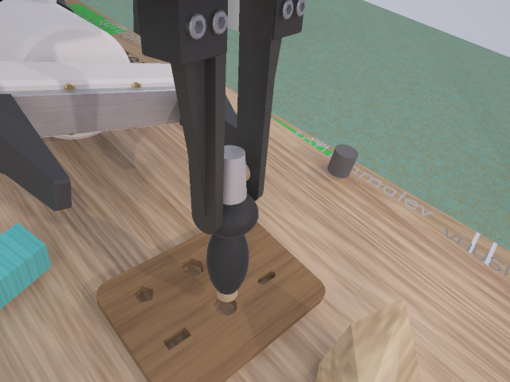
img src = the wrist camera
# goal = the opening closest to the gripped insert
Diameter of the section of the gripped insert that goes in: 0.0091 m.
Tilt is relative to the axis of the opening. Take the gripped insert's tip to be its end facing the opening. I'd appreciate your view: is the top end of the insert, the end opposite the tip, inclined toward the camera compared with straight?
No
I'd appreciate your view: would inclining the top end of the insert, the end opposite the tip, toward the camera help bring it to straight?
Yes
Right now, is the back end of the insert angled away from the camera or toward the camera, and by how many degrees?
Away from the camera, 6 degrees
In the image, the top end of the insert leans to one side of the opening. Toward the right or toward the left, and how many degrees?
Toward the left, 9°
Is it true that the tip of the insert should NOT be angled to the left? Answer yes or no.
no
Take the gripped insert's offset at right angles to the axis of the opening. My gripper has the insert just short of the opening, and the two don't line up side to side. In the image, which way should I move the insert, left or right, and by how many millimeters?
Right, 0.8 mm
